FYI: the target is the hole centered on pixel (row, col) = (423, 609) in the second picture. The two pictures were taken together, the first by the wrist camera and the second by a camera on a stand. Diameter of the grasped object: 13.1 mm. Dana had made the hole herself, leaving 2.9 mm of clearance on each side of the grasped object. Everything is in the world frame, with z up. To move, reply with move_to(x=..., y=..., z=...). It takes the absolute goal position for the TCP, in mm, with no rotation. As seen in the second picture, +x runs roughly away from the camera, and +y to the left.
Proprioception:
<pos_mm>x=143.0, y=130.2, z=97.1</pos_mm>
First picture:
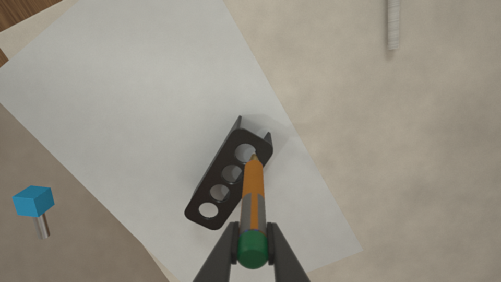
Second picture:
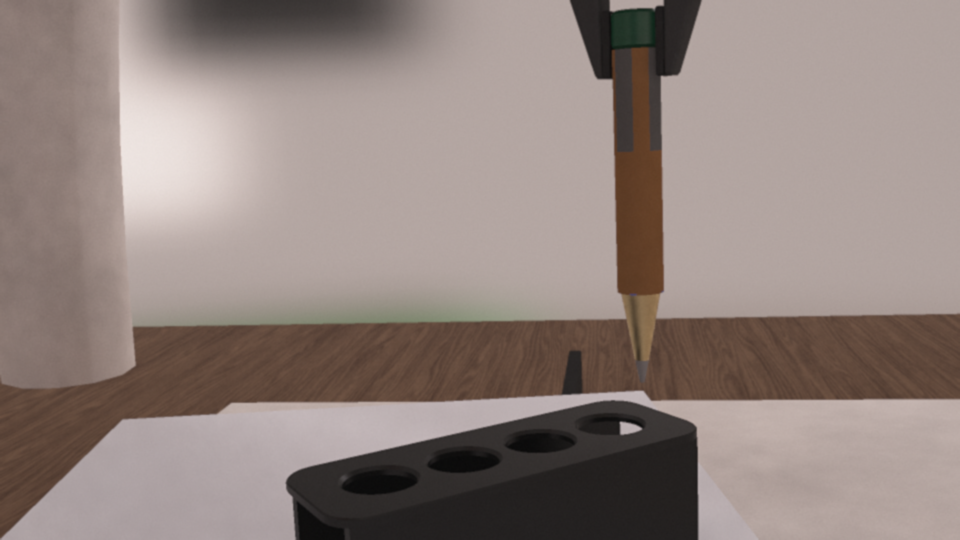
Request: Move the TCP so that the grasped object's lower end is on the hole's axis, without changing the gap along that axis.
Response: move_to(x=139.6, y=139.8, z=97.1)
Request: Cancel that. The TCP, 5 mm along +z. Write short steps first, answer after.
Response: Now at x=143.0, y=130.2, z=97.1
Move by x=0.0, y=0.0, z=5.0
x: 143.0 + 0.0 = 143.0
y: 130.2 + 0.0 = 130.2
z: 97.1 + 5.0 = 102.1
So: move_to(x=143.0, y=130.2, z=102.1)
